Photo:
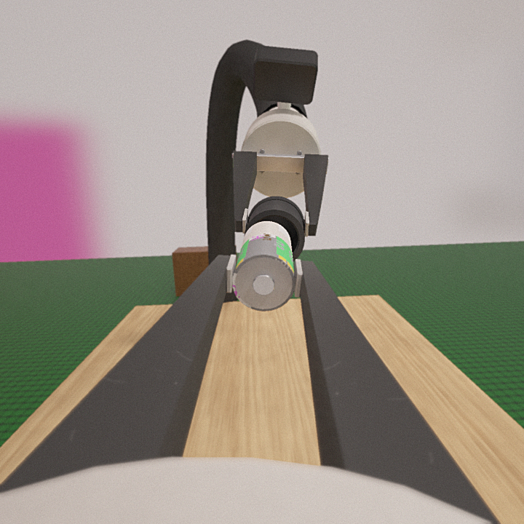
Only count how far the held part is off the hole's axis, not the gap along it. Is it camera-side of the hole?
Yes.
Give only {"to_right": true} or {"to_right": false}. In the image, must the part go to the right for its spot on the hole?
{"to_right": true}
